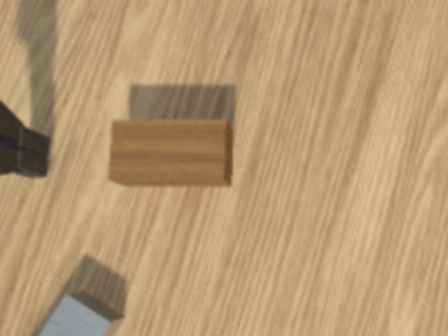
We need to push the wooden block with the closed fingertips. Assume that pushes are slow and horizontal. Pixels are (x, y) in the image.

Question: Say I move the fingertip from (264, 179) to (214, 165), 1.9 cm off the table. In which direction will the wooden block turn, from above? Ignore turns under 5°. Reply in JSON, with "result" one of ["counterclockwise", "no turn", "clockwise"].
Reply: {"result": "no turn"}
